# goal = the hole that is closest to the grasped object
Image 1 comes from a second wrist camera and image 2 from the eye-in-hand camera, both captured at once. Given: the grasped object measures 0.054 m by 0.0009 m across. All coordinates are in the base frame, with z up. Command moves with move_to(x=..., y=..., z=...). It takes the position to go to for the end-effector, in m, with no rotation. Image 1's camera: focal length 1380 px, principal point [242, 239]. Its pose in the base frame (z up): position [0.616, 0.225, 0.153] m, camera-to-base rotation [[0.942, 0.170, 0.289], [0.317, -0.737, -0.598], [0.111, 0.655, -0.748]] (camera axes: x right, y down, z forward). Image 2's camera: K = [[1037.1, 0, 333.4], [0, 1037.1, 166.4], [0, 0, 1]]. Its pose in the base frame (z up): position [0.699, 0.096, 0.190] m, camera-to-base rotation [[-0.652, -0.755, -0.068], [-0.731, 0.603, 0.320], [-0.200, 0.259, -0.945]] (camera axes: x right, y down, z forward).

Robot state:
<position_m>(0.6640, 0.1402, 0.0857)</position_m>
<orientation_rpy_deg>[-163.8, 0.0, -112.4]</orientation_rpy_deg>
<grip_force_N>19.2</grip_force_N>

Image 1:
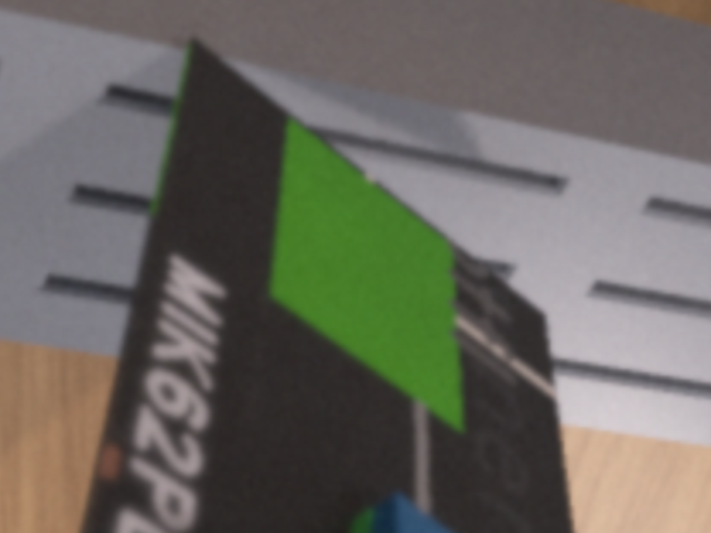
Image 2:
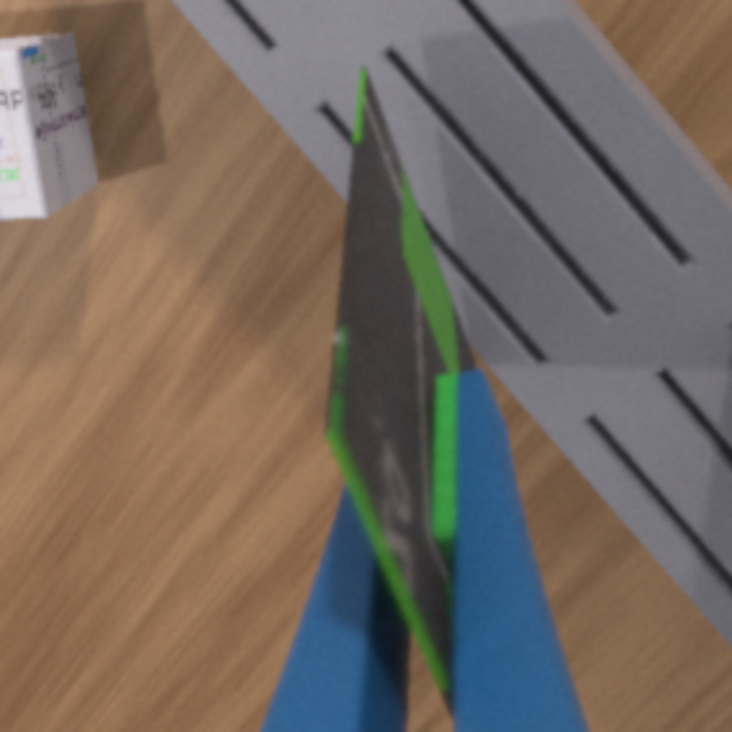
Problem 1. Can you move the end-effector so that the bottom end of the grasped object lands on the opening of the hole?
move_to(x=0.6603, y=0.1417, z=0.0809)
